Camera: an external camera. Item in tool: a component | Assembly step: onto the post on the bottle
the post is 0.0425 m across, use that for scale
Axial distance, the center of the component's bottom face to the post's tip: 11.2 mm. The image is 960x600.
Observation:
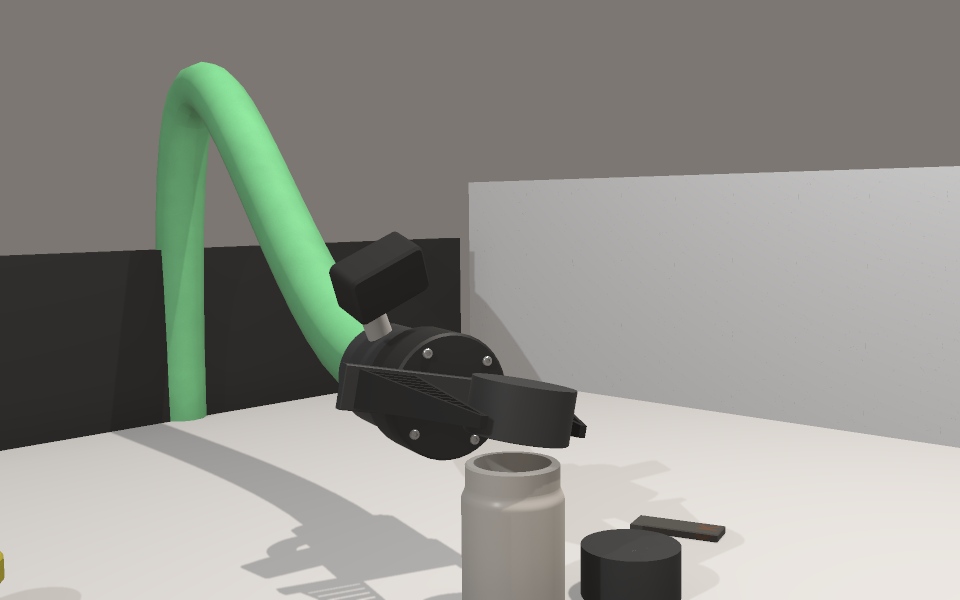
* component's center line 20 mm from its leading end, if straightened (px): [515, 392]
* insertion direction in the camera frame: [0.01, 1.00, 0.09]

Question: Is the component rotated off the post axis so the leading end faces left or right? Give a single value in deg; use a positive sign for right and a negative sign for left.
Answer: -10

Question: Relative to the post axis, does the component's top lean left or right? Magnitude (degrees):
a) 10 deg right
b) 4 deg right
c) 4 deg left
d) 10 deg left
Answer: a
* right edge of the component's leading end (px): [568, 445]
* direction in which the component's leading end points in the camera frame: [-0.16, 0.99, 0.00]
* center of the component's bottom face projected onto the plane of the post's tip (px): [516, 461]
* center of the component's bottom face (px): [516, 437]
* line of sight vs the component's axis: 83 deg
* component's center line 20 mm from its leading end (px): [523, 392]

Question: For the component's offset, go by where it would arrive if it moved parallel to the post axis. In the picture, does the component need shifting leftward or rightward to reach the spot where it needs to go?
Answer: It needs shifting leftward.

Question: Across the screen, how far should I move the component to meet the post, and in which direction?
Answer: 2 mm to the left
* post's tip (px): [512, 462]
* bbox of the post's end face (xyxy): [466, 451, 558, 474]

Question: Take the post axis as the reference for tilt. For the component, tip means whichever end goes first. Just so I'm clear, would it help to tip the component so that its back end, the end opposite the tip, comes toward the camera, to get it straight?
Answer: Yes

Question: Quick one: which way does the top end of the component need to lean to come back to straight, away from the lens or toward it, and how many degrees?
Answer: Toward the lens, 5°
